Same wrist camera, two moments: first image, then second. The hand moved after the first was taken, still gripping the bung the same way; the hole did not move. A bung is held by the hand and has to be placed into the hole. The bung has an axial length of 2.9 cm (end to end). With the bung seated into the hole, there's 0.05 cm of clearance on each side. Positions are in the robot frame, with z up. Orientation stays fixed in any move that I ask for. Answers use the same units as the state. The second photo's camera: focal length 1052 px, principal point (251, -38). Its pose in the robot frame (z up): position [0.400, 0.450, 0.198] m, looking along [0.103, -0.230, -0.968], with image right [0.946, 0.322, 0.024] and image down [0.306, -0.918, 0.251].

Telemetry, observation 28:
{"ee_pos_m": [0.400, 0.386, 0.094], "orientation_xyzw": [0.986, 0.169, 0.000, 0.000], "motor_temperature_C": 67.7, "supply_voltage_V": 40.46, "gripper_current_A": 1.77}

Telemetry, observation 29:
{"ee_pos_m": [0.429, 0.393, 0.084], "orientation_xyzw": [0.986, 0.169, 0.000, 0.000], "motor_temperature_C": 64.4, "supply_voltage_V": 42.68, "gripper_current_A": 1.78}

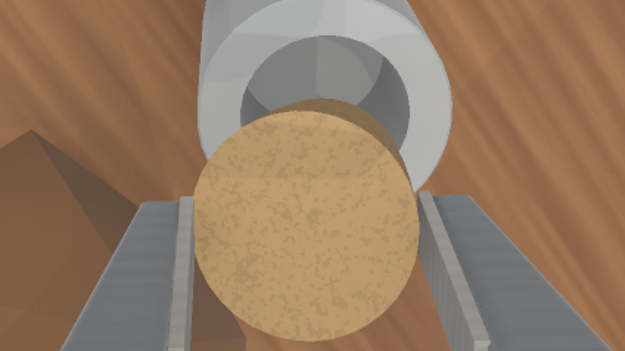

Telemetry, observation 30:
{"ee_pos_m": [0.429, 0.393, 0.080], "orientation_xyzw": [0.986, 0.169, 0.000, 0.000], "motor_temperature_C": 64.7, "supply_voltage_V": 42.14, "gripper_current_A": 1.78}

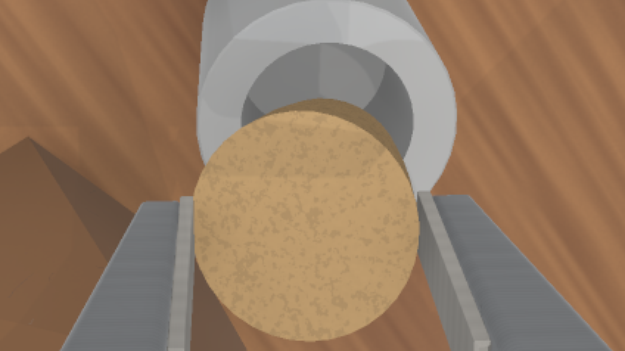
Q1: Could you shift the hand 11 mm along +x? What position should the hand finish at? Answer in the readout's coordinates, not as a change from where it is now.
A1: [0.440, 0.393, 0.080]

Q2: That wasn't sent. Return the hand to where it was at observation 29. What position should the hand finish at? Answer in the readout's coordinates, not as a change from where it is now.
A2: [0.429, 0.393, 0.084]
